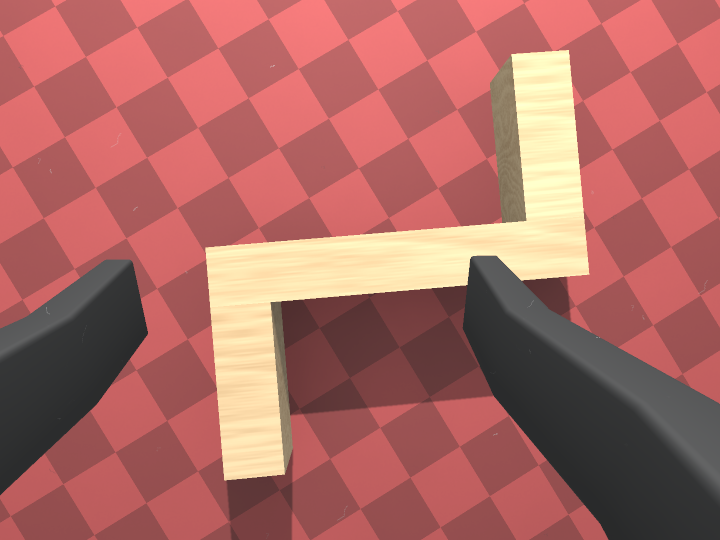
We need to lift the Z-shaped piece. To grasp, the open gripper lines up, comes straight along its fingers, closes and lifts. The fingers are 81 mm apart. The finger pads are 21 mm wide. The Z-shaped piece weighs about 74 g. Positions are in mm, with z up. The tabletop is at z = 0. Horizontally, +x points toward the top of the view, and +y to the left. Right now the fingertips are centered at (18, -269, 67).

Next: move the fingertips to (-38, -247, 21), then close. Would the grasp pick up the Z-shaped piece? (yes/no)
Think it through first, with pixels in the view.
Open fingertips: (136, 454) and (371, 449)
Their height above the table: 21 mm
Way in: clear.
The fingers overlap it by 6 mm from their tips.
Width at the pads: 21 mm
Once gripped, the pads press on it about 5° from head-on.
Weight: about 74 g
Center of mass: (395, 262)
The pads can hold that.
Answer: yes

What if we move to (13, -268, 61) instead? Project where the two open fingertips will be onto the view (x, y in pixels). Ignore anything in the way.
(150, 318) and (459, 314)

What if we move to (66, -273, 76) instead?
(141, 91) and (492, 91)

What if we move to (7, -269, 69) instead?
(136, 344) and (468, 338)

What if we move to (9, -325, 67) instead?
(367, 334) and (683, 329)

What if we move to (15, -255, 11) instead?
(172, 300) and (391, 297)

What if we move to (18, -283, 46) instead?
(221, 295) and (493, 291)

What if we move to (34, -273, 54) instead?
(178, 240) and (468, 237)
